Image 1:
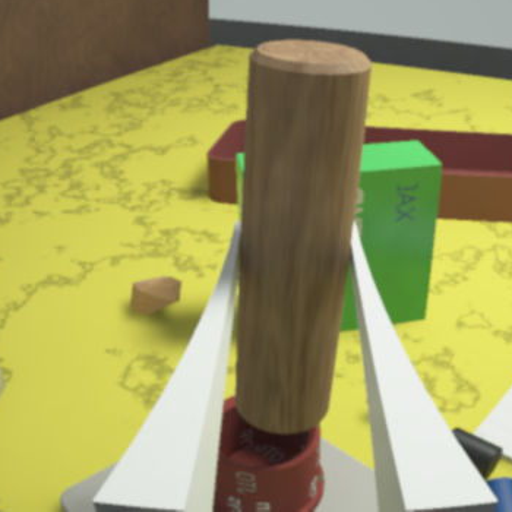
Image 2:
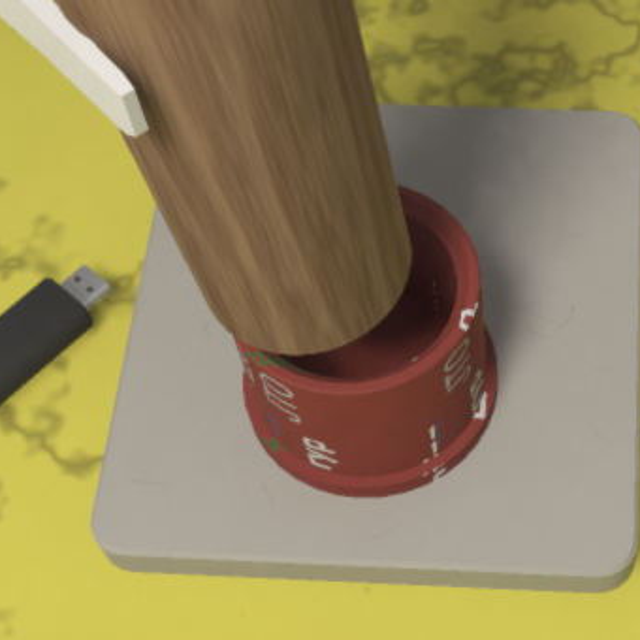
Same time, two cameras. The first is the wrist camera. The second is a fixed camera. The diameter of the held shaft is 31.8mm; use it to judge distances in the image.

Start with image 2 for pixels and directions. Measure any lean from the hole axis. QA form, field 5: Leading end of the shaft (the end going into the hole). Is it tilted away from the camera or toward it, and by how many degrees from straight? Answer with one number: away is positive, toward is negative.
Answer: 2°
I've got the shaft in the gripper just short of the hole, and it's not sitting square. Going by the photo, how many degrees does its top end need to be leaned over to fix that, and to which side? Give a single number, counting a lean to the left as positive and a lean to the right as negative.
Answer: -3°
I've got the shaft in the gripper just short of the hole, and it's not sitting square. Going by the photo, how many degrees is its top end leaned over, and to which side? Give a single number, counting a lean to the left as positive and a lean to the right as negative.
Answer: 3°
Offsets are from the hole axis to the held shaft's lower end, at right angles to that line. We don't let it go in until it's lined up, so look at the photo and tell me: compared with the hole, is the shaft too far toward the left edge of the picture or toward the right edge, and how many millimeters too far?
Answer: Toward the left edge, 6.1 mm
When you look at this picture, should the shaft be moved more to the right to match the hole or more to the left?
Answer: right
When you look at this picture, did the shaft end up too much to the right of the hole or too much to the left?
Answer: left
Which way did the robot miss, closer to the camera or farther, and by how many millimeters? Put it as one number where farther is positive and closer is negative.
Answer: -3.8 mm
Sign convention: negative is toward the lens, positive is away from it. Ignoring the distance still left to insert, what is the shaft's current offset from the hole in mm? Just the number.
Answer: -3.8
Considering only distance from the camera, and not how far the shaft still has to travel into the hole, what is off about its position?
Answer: It is too close to the camera
